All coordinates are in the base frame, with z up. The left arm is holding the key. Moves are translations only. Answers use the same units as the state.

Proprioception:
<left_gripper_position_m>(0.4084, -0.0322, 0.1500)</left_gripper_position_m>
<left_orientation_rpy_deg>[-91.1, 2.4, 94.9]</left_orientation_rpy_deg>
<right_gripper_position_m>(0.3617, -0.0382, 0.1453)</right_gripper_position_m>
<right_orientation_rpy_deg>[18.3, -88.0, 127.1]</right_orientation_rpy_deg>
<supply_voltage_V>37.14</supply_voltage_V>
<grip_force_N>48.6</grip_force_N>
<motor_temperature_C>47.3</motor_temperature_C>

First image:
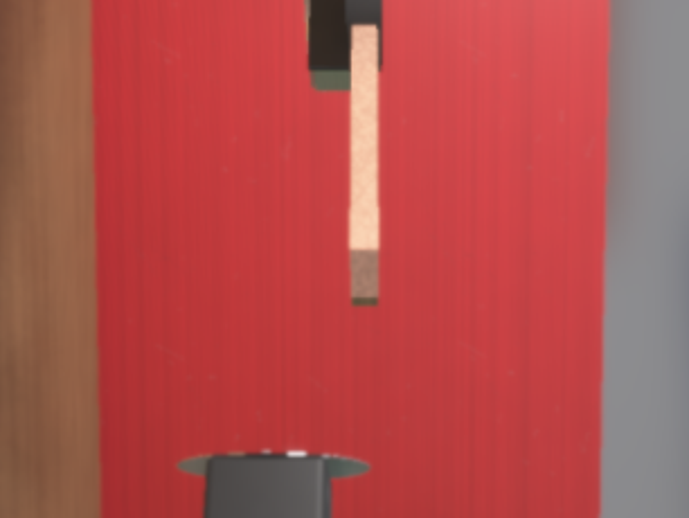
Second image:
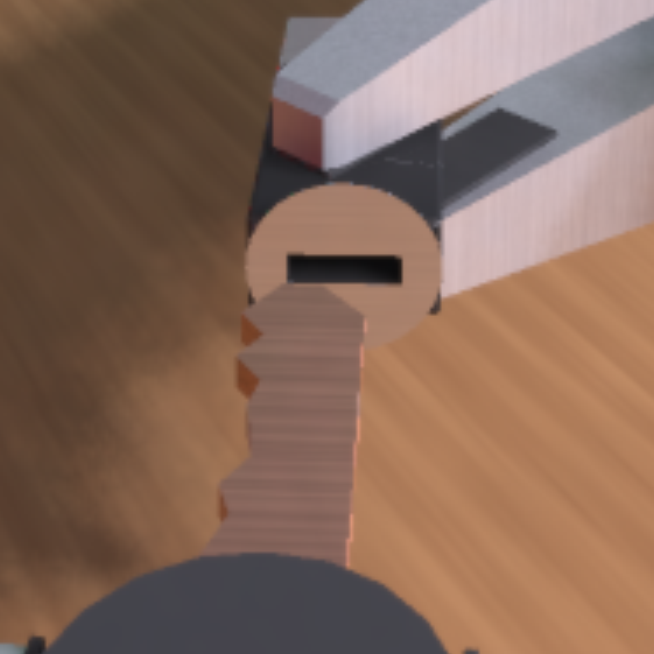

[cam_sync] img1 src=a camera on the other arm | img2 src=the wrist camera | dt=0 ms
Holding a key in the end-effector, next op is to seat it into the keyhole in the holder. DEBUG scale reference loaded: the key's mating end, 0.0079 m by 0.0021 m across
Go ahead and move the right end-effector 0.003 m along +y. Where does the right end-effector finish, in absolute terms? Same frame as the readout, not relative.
(0.3617, -0.0352, 0.1453)
